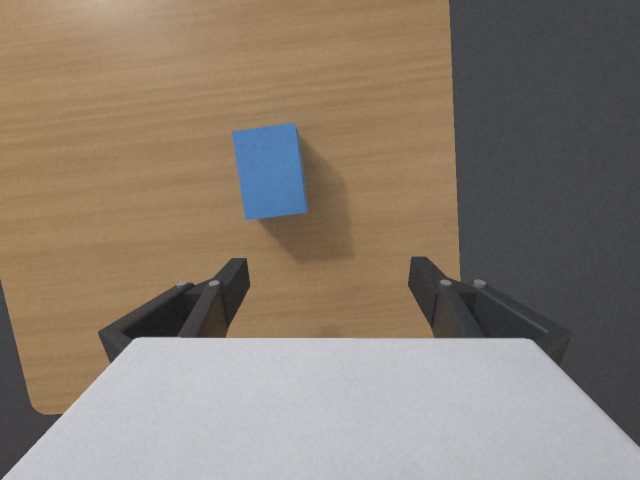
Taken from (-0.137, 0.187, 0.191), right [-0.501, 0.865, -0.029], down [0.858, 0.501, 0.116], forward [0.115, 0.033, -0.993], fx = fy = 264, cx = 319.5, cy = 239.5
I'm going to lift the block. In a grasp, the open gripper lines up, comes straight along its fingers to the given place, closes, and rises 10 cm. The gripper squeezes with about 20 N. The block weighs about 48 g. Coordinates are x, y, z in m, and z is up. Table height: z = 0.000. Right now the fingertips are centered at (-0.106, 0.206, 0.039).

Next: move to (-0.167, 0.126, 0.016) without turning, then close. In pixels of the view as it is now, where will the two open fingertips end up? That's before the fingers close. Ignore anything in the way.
(196, 123) and (343, 119)

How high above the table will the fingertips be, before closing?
0.016 m

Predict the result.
It's held firmly, and lifts cleanly.
